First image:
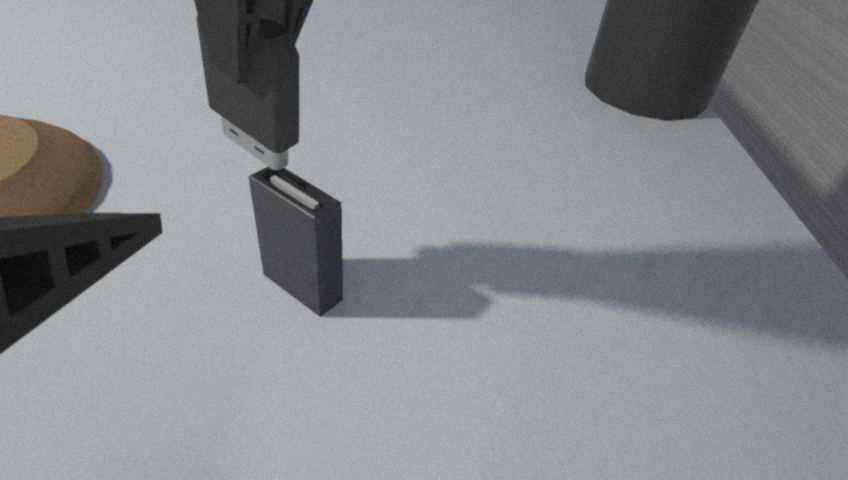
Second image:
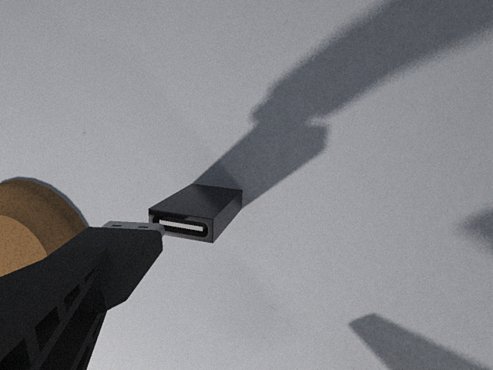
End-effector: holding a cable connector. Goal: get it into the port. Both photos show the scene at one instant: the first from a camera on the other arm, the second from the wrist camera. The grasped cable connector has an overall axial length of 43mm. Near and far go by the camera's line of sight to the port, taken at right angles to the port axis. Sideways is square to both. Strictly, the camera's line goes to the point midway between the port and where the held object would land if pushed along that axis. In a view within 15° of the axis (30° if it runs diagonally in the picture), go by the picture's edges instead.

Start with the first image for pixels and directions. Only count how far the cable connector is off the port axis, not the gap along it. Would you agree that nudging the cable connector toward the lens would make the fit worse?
No
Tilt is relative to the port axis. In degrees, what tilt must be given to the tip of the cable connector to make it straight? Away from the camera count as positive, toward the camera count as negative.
-8.4°
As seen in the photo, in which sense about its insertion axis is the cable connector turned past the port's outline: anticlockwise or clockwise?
anticlockwise
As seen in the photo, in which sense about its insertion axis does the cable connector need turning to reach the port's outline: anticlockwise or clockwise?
clockwise
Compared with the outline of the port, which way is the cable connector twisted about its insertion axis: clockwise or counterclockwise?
It's twisted counterclockwise.
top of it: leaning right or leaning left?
right
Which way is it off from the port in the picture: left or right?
Left
